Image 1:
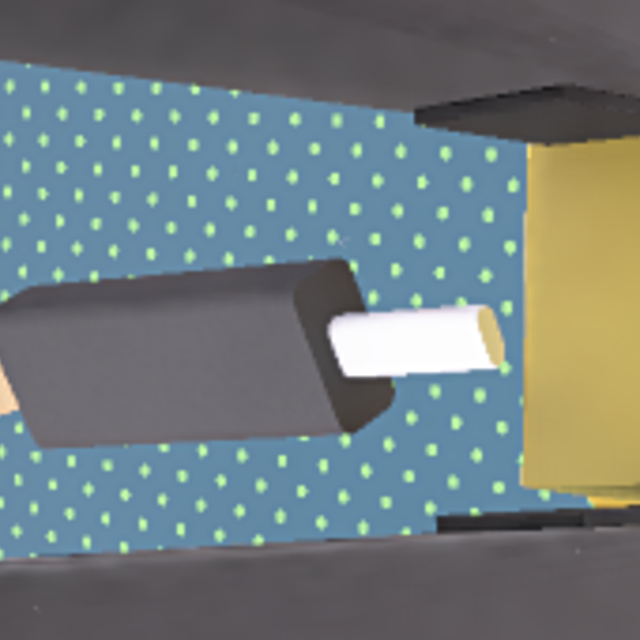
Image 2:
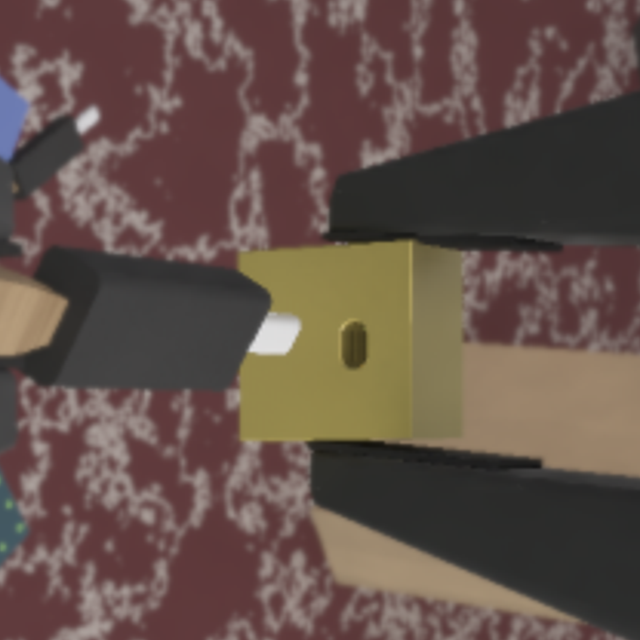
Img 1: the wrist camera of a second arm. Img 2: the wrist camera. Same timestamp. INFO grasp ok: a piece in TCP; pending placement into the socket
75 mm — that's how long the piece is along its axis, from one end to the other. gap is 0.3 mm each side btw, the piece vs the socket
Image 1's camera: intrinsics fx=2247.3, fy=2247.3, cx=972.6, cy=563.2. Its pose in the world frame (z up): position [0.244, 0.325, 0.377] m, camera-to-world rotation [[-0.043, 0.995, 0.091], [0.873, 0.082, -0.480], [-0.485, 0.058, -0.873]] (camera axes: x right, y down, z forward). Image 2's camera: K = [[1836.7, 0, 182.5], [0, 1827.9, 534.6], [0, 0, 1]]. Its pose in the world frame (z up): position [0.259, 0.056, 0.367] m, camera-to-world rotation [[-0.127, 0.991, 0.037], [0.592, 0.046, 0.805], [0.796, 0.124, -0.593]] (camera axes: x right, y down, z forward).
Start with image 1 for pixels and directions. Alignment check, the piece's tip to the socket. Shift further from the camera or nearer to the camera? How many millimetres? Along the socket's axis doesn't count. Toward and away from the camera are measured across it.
3.7 mm nearer
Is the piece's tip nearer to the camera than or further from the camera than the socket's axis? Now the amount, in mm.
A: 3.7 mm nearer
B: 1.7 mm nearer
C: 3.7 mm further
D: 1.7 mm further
C
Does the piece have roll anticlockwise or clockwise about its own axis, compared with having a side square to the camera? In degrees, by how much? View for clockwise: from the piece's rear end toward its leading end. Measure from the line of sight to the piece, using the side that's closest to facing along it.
22 deg clockwise
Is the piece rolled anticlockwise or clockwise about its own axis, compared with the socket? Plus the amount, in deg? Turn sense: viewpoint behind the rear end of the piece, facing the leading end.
32 deg clockwise
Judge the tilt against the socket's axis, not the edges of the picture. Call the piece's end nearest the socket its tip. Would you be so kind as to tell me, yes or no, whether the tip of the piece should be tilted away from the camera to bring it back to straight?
Yes
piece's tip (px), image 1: [490, 336]
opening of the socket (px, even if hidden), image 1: [580, 336]
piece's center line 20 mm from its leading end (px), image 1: [266, 352]
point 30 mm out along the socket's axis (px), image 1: [211, 356]
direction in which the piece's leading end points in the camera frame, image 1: [0.91, -0.01, -0.42]
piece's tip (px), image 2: [287, 334]
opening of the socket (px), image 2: [353, 345]
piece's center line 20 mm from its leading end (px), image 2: [186, 327]
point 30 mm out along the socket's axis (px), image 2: [227, 334]
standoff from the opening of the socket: 9.3 mm
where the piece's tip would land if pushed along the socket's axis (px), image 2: [323, 338]
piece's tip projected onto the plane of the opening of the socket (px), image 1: [608, 330]
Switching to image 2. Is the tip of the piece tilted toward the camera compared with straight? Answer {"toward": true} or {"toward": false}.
{"toward": true}
